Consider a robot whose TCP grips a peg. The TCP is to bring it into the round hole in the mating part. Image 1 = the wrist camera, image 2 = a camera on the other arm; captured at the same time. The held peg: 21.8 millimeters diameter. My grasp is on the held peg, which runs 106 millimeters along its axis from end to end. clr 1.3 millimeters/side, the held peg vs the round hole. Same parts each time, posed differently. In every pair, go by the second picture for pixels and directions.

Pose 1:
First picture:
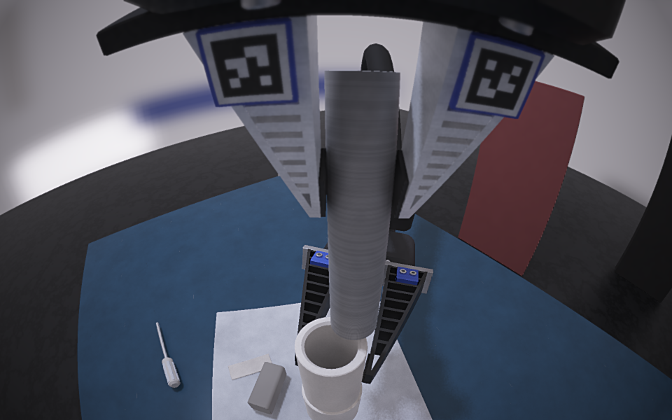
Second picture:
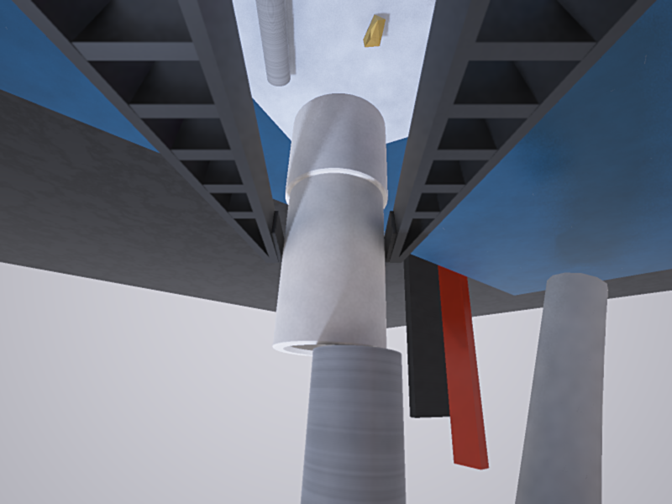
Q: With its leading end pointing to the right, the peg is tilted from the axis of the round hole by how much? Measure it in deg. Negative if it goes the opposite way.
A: 1
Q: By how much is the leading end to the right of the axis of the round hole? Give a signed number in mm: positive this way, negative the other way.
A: 7.3
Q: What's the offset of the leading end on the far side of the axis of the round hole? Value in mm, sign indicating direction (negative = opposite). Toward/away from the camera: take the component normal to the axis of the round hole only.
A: -14.0
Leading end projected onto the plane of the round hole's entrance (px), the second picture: (356, 345)
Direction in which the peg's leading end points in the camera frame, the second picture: [0.06, -0.91, 0.42]
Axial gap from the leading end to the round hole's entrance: 1.8 mm

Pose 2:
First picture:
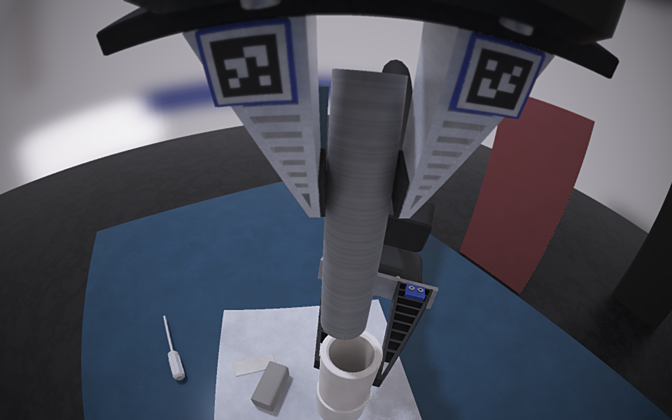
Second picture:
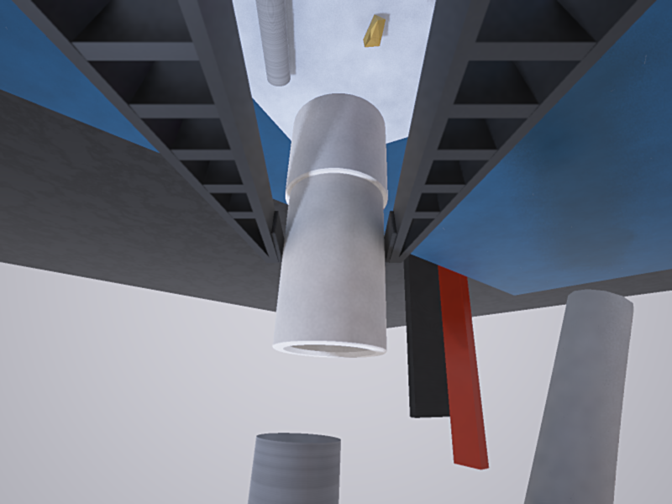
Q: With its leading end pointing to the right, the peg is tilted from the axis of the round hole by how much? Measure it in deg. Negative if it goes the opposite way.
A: 0
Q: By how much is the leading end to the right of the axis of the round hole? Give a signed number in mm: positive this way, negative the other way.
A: -7.0
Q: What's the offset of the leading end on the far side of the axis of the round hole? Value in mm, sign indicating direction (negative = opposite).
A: -1.2
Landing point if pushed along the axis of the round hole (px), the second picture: (305, 349)
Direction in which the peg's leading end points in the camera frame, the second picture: [0.05, -0.91, 0.41]
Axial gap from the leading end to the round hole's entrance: 22.0 mm

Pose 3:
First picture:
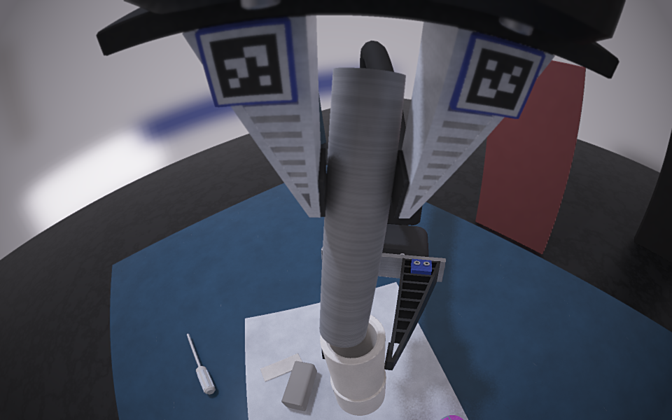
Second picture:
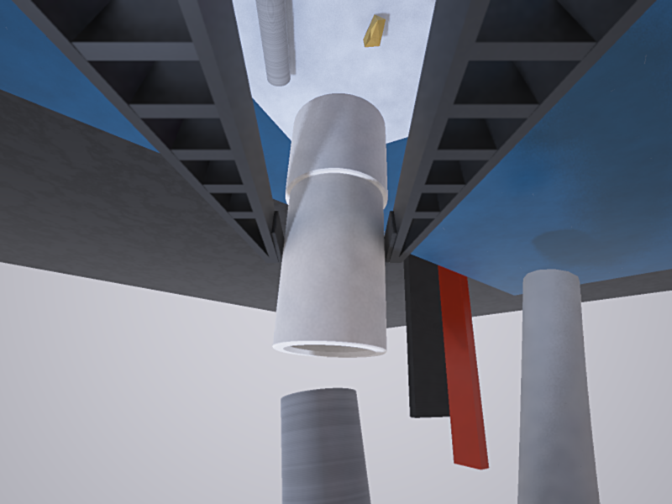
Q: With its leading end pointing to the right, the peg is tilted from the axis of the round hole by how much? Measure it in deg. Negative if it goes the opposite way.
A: -8
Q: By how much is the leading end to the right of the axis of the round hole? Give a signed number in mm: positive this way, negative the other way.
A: -2.5
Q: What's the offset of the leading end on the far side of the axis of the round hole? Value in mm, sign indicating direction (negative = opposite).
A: 4.4
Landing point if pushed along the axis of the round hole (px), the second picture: (321, 352)
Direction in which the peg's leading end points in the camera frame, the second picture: [-0.10, -0.84, 0.53]
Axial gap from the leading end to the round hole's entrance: 12.0 mm

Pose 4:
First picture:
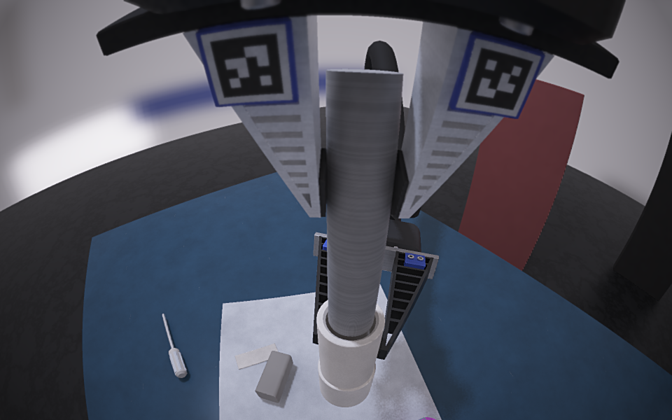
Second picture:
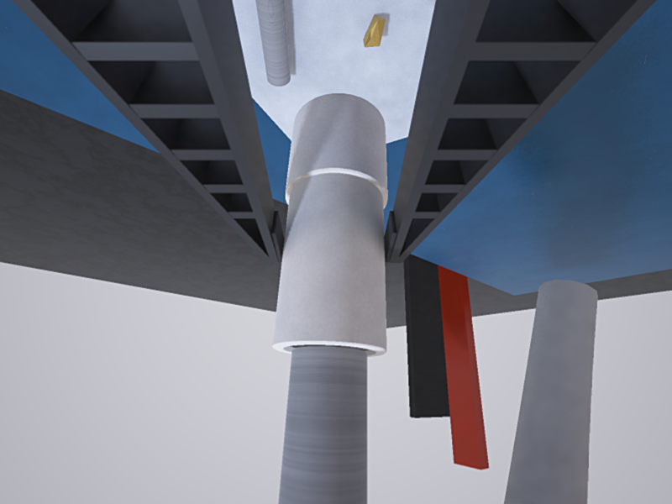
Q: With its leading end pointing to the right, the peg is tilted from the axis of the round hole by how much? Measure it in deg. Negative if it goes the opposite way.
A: 0
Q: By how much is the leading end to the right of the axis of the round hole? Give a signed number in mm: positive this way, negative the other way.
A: 0.0
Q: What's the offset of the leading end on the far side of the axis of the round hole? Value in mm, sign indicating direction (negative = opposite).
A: 0.0
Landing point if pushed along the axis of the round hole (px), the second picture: (329, 351)
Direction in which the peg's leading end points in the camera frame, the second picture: [0.04, -0.92, 0.40]
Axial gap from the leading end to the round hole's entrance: 0.1 mm

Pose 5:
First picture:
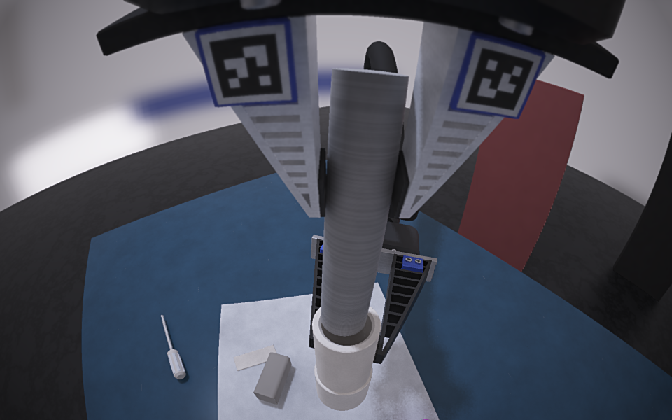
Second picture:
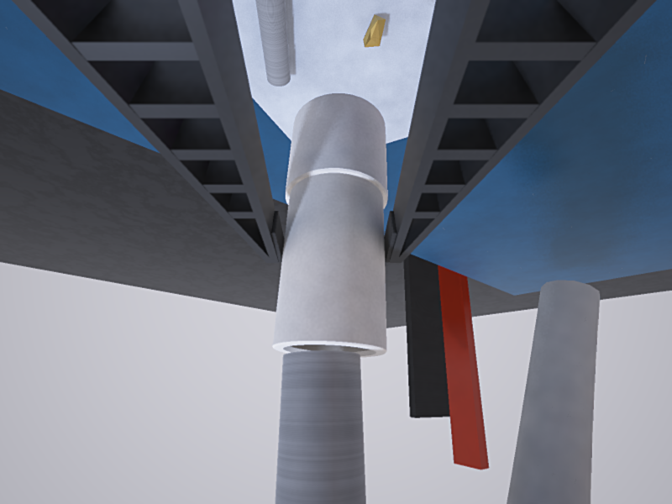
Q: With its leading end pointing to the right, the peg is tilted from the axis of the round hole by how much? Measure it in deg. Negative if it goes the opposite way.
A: -3
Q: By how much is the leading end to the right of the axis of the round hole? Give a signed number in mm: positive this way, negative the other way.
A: -2.2
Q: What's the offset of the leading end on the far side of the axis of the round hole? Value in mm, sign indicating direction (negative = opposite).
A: -1.8
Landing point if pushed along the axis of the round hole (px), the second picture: (322, 350)
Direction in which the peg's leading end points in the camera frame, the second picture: [-0.01, -0.91, 0.41]
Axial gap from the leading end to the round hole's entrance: 1.5 mm

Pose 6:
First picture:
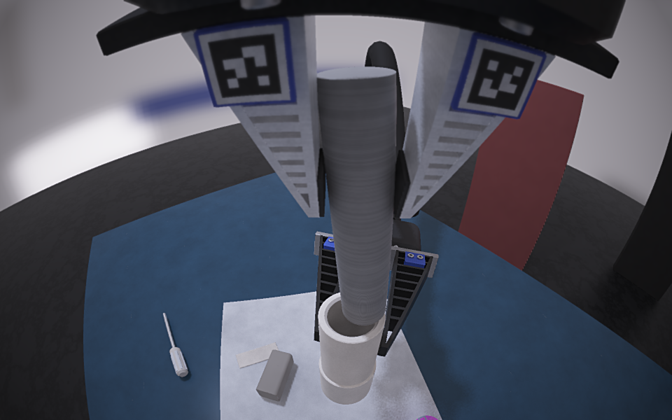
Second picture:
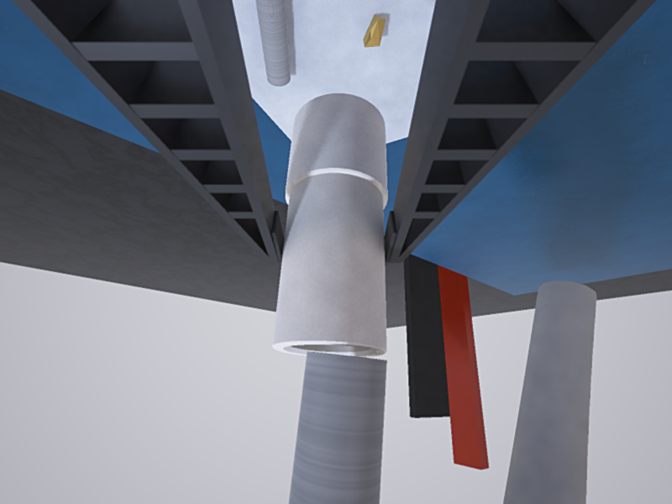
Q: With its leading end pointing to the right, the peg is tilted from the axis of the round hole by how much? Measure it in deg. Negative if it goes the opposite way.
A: 4
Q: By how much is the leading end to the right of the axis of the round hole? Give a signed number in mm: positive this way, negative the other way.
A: 4.8
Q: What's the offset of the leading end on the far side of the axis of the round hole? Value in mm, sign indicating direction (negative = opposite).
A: -5.4
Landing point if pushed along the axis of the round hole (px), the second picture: (346, 349)
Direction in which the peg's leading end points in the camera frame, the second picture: [0.10, -0.95, 0.28]
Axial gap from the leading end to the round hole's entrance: 1.6 mm
